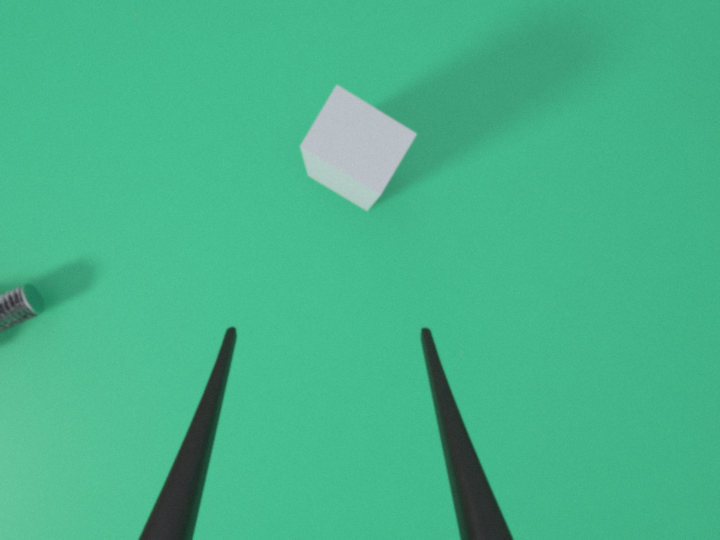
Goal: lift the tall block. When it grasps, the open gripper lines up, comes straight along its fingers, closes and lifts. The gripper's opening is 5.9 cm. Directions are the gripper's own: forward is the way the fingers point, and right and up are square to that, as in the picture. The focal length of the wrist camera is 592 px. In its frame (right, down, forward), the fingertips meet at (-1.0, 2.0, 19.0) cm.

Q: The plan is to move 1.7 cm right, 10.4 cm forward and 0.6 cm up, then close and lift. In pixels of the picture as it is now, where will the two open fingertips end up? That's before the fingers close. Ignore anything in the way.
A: (303, 185) and (429, 187)

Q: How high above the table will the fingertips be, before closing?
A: 8.0 cm

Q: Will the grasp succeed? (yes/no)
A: no
